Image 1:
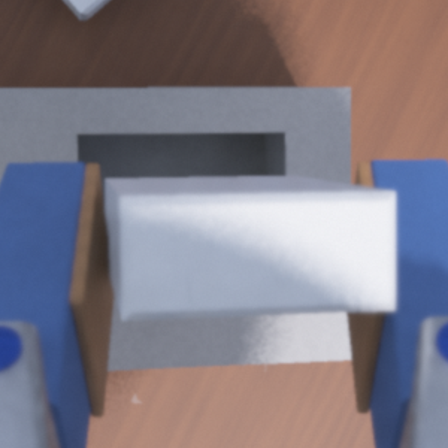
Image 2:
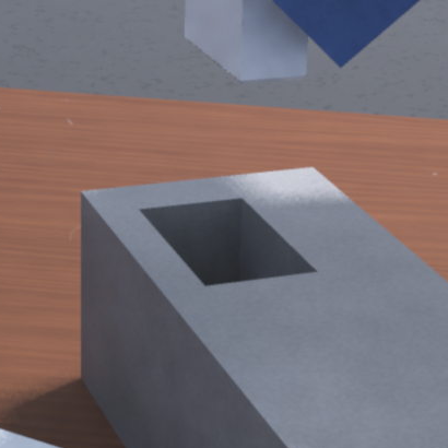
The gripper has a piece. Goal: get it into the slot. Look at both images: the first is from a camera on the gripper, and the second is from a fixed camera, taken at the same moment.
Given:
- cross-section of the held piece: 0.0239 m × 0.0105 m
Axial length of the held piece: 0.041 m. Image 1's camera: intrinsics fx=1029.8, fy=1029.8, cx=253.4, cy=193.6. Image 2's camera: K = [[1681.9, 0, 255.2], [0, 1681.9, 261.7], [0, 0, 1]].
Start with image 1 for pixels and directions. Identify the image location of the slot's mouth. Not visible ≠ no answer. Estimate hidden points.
[183, 193]
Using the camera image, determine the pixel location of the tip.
[202, 219]
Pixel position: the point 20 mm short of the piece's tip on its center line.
[226, 233]
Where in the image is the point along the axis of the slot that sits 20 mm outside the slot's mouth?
[198, 201]
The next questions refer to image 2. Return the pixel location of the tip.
[243, 60]
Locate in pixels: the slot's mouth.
[224, 239]
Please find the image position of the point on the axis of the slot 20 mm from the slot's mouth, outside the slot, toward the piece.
[229, 120]
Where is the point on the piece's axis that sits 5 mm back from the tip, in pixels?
[244, 28]
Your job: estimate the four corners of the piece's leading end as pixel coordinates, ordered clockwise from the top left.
[190, 42], [243, 38], [298, 79], [242, 84]
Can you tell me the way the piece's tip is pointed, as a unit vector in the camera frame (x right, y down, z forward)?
[-0.04, 0.92, 0.40]
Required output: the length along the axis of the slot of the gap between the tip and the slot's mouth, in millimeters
29.7
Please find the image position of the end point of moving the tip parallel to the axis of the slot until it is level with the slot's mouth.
[236, 239]
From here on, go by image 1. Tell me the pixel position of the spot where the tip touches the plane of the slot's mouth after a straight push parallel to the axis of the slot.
[179, 204]
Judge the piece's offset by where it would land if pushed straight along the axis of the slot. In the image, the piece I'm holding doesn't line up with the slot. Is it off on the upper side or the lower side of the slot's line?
lower
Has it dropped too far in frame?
Yes
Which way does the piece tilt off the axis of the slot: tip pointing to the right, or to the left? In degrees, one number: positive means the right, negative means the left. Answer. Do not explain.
0
